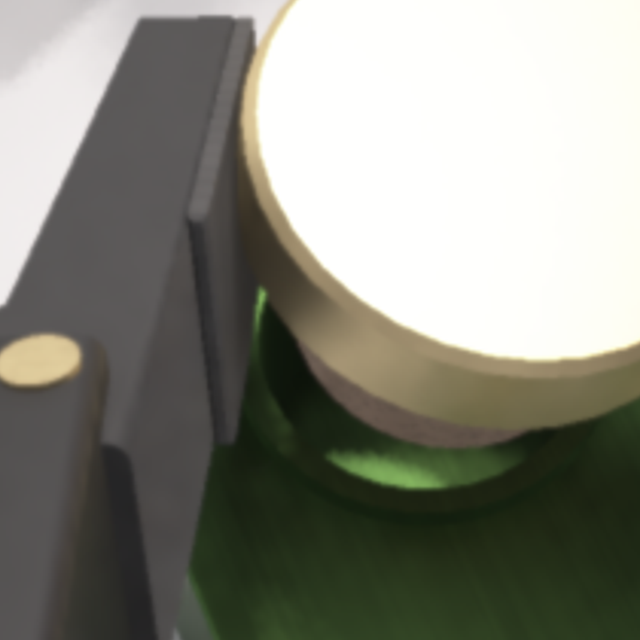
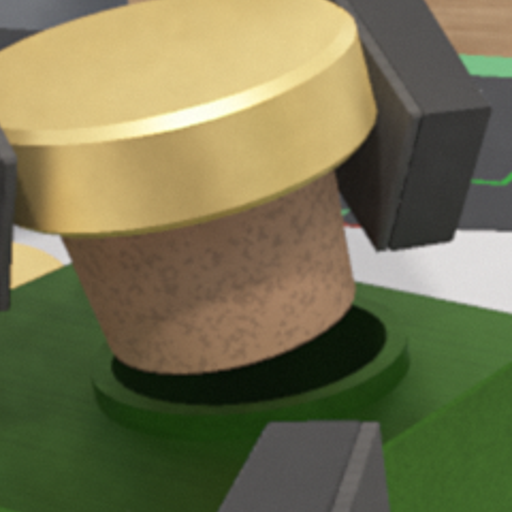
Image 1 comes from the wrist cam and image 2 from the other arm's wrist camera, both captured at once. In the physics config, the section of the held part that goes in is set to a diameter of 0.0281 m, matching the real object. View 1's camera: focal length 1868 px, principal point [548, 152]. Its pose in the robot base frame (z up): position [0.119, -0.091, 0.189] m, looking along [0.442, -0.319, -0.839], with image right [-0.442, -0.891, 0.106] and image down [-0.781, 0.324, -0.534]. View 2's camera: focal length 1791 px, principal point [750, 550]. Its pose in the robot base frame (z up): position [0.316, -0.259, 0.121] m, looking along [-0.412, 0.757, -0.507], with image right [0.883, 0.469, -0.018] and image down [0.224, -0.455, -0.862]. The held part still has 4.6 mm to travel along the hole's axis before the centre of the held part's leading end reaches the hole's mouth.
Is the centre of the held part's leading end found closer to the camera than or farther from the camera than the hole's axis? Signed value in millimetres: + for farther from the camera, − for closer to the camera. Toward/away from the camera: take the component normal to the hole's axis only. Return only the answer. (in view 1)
0.3
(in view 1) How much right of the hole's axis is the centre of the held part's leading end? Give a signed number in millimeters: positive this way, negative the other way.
1.3
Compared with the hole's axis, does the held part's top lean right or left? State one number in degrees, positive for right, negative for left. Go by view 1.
7.1
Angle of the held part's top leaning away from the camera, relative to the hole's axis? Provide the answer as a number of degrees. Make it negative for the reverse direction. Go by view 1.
1.0
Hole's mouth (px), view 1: [426, 331]
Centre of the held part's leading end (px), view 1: [444, 305]
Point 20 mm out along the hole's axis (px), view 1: [439, 215]
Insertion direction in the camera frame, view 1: [-0.11, 0.53, 0.84]
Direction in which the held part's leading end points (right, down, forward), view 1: [-0.23, 0.53, 0.82]
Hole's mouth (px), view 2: [251, 347]
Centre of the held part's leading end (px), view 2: [233, 311]
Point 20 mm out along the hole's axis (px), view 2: [220, 167]
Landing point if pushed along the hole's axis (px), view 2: [240, 350]
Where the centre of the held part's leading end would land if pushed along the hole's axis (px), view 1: [441, 330]
